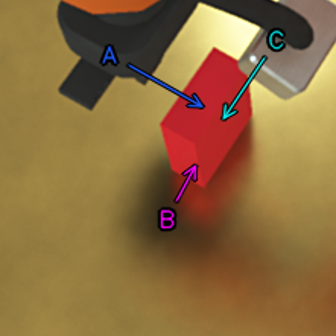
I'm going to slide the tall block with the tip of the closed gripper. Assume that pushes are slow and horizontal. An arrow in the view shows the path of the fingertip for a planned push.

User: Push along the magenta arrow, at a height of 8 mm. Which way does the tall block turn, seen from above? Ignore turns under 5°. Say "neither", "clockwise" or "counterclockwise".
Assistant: neither
